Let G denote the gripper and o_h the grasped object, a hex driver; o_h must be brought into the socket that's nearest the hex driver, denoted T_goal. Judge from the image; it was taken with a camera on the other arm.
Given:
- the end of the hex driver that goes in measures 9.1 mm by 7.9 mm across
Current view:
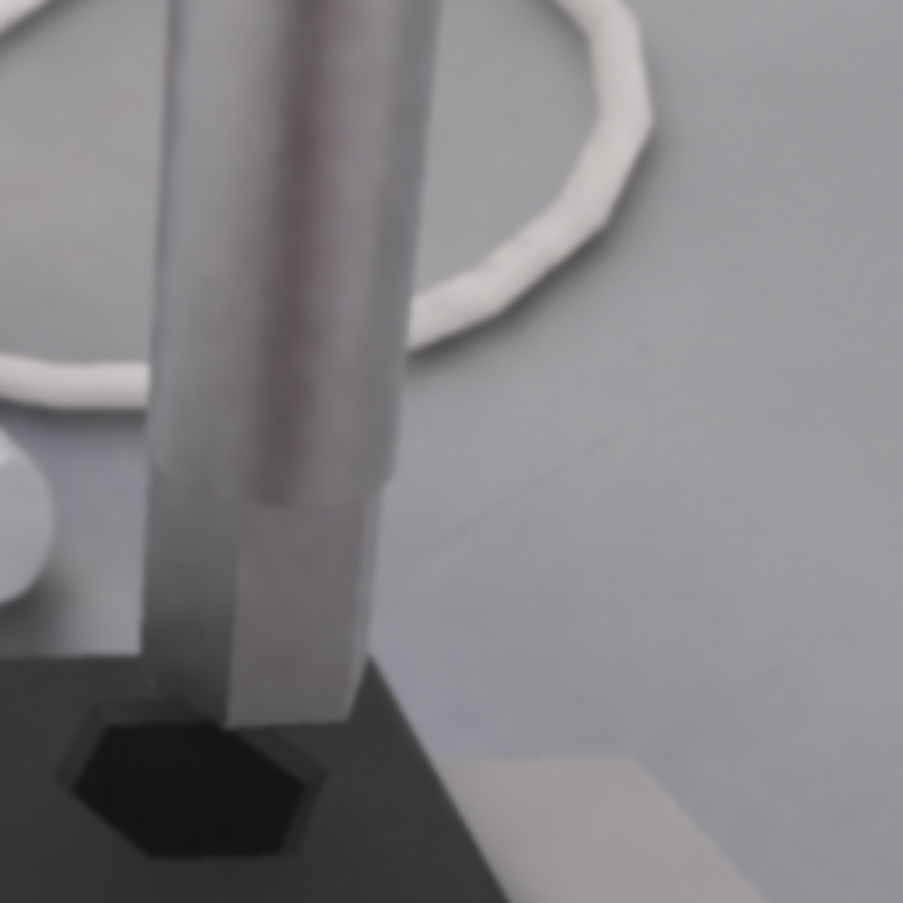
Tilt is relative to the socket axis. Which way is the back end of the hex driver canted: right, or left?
It's canted left.
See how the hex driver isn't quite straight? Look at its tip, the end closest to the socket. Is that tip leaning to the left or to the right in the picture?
Right
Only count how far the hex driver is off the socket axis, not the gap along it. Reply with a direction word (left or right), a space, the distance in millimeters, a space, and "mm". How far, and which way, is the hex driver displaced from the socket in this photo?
right 2 mm
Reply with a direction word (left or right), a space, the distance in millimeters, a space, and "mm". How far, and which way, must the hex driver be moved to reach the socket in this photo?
left 2 mm
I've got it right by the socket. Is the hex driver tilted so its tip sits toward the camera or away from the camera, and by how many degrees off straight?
Tip toward the camera, 4°
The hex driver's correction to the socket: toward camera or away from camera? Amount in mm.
Toward camera, 1 mm.
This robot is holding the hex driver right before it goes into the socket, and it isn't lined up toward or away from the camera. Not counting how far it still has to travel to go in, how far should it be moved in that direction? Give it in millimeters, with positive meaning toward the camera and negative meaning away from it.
+1 mm
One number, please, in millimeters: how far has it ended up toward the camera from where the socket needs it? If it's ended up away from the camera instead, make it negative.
-1 mm
